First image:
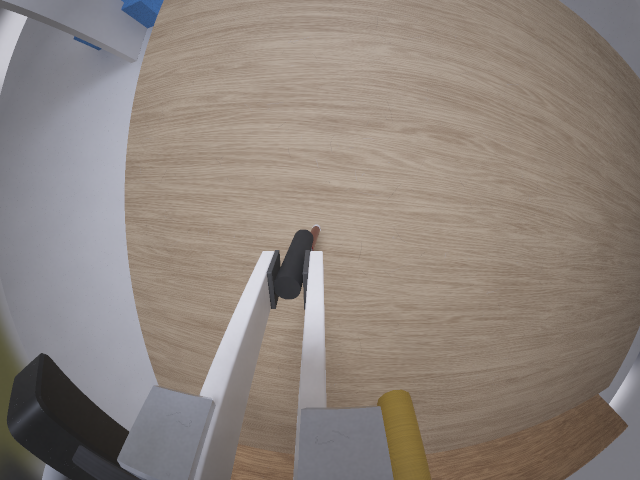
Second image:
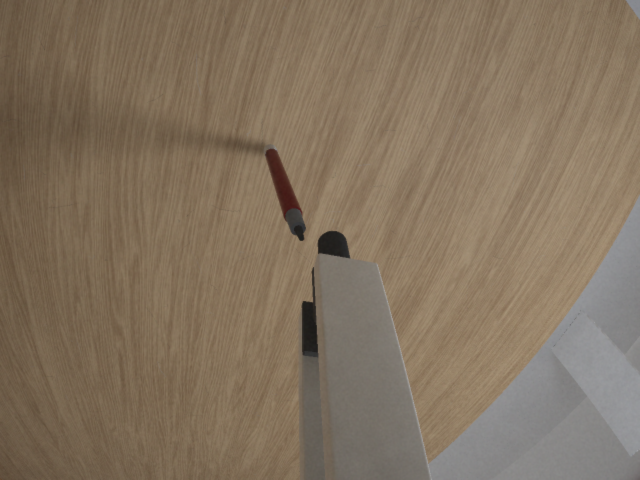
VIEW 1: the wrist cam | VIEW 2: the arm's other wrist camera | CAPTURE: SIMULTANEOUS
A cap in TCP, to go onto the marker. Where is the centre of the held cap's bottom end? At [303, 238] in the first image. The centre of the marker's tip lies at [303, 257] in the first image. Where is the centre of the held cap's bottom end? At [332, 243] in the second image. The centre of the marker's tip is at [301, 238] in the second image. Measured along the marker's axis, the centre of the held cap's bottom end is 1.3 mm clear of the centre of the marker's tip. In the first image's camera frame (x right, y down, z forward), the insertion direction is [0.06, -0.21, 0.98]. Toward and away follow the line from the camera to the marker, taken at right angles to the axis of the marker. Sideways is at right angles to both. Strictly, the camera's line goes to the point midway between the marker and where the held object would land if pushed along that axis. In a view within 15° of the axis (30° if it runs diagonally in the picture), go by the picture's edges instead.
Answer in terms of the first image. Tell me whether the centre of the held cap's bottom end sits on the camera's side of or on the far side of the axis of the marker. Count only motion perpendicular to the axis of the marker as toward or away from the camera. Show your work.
The first image: leading end at [303, 238], marker at [303, 257]
The second image: leading end at [332, 243], marker at [301, 238]
Let g be the gap along the axis, d the offset away from the first image's camera, and s the offset to the right in the first image
s ≈ -5.5 mm
In the first image it looks -11.0 mm out along the axis: 0.3 g + 0.95 d + 0.06 s = -11.0
In the second image it looks 6.0 mm out along the axis: 0.56 g - 0.68 d + 0.47 s = 6.0
Solving: g = 1.2 mm, d = -11.6 mm
=> Camera's side
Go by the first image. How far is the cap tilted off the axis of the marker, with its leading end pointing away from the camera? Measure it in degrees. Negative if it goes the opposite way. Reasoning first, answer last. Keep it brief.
If it were straight, the cap would be seen about 13° from end-on
It's seen about 25° from end-on
Its tail end leans 25 - 13 = 12° away from the camera, so its leading end points towards the camera
=> -12
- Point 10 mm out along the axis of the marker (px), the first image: [301, 262]
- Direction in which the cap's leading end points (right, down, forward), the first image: [0.08, -0.40, 0.91]
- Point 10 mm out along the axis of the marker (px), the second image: [306, 252]
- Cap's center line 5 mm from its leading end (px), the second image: [333, 249]
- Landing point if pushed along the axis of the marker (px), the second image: [331, 241]
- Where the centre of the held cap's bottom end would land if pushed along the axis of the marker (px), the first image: [304, 237]
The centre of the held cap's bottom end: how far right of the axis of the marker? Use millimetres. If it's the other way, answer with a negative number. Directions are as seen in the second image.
10.7
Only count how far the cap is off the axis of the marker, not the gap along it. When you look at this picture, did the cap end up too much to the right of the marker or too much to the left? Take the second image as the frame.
right
